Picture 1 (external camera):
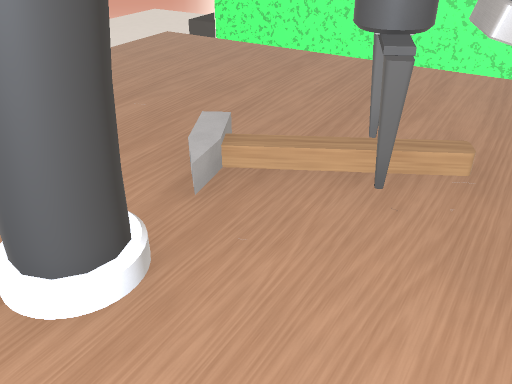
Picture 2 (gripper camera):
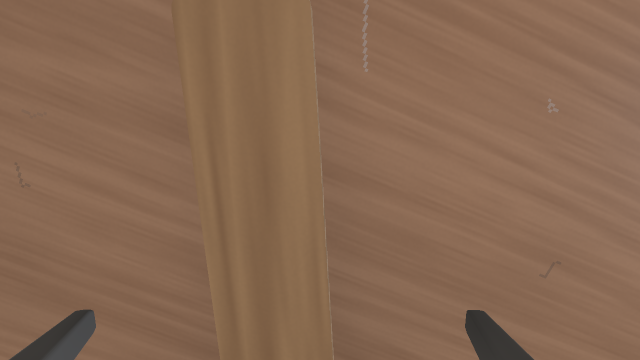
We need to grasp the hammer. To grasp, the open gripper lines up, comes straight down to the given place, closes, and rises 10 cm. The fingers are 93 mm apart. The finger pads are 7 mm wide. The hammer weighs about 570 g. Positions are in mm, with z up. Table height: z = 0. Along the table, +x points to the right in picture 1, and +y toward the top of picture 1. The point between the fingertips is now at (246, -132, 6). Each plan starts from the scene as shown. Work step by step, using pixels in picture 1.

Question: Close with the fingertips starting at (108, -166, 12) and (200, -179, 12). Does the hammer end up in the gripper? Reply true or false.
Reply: Open fingertips: (209, 173) and (328, 180)
Their height above the table: 12 mm
Way in: a finger hits the hammer at (203, 153).
Answer: false

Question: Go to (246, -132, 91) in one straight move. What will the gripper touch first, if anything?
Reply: Path of the gripper's tip: (375, 159) to (388, 60)
Height above the table: 6 mm to 91 mm
Nothing is in the way.
Answer: Nothing

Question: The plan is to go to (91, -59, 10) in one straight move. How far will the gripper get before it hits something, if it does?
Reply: Path of the gripper's tip: (375, 159) to (202, 123)
Height above the table: 6 mm to 10 mm
After 101 mm, a finger hits the hammer at (256, 146).
Answer: About 101 mm

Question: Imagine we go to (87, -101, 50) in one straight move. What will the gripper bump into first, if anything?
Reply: Path of the gripper's tip: (375, 159) to (189, 100)
Height above the table: 6 mm to 50 mm
Nothing is in the way.
Answer: Nothing
